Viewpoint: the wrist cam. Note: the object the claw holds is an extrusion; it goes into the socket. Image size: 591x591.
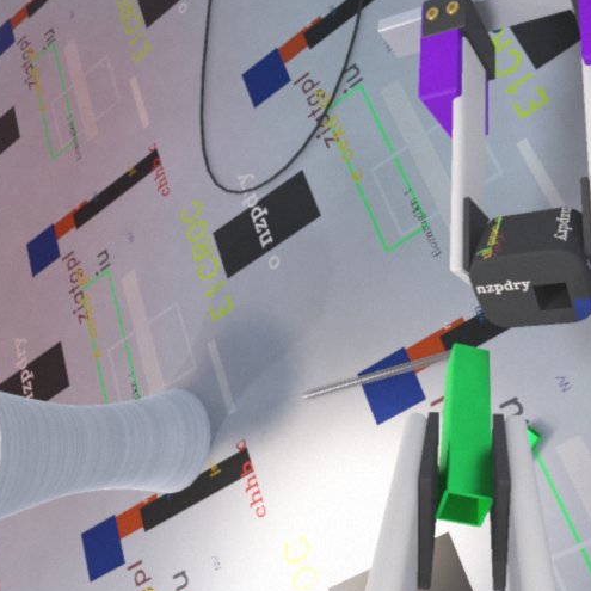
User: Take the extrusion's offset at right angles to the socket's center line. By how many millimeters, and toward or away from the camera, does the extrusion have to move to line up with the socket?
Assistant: 2.4 mm toward the camera.
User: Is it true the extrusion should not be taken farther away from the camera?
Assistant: Yes
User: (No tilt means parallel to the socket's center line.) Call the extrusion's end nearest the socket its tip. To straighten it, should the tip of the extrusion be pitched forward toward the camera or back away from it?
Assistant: The tip should be pitched forward toward the camera.
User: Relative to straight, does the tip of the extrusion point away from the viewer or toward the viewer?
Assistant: away
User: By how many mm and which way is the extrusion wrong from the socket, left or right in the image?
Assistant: 19.8 mm left
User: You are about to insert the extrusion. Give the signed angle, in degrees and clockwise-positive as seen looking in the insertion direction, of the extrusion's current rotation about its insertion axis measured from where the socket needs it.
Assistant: +32°
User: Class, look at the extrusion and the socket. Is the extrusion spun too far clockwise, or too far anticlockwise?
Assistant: clockwise
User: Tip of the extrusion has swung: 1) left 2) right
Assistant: 1
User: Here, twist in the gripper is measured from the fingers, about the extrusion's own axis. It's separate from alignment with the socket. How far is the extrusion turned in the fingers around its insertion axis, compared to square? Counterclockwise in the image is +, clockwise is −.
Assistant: -13°
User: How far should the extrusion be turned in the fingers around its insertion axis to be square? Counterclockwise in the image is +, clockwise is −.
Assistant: 13°
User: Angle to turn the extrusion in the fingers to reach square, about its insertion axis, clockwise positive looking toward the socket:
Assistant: -13°
